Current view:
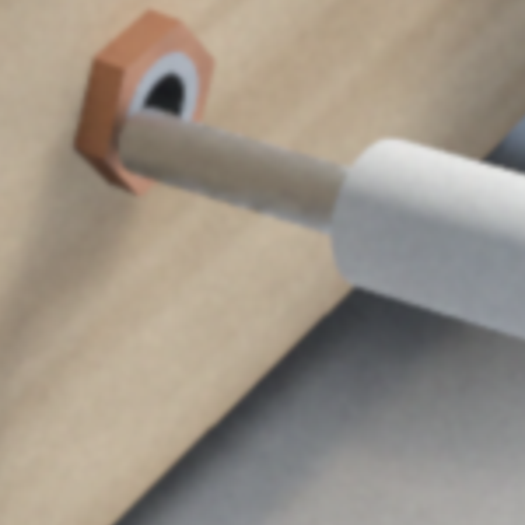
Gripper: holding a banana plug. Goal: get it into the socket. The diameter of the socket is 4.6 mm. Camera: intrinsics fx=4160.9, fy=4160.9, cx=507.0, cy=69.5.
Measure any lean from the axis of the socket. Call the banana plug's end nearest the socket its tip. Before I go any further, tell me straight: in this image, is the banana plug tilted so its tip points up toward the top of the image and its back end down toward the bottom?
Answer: No

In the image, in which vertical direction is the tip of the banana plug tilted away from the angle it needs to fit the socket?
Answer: Down

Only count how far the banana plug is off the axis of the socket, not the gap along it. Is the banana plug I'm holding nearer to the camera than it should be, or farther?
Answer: It's nearer than it should be.

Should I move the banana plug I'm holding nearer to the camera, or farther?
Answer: I should move it farther.

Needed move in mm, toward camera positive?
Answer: -2.3 mm

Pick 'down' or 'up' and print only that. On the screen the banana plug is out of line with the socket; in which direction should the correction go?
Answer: up

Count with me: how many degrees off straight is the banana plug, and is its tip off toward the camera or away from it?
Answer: 6 degrees, away from the camera.

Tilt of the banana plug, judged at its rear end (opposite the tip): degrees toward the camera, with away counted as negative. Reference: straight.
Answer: 6°

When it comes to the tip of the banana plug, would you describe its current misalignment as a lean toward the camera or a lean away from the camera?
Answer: Away
